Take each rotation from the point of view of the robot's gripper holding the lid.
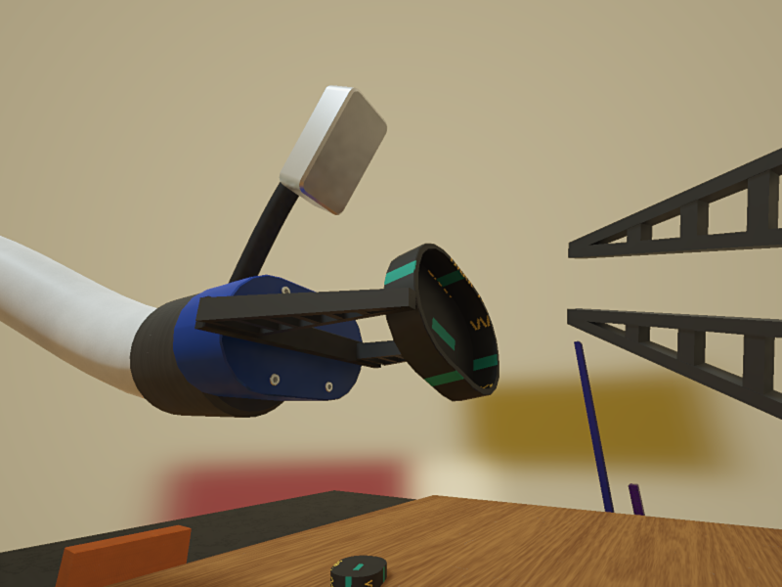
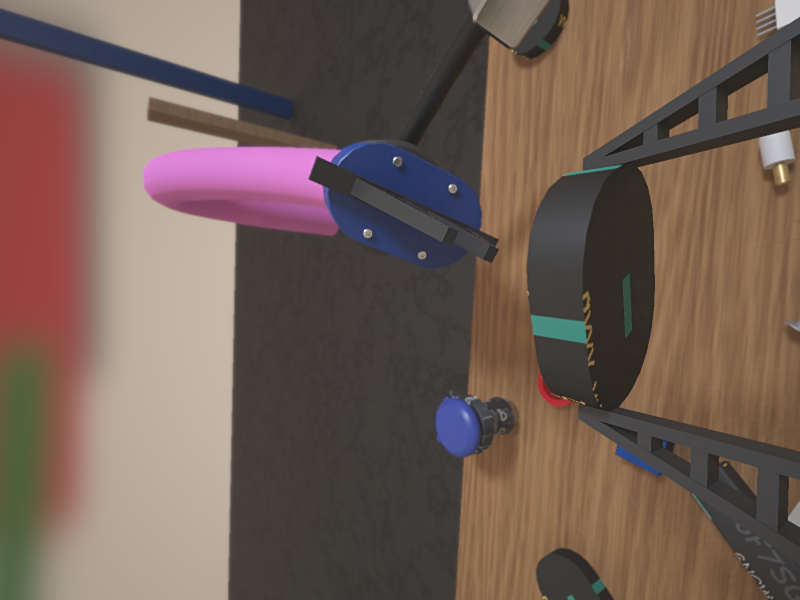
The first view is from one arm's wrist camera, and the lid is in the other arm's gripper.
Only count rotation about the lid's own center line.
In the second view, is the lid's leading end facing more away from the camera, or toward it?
Away
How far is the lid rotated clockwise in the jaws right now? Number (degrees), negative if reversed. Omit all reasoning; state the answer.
-24
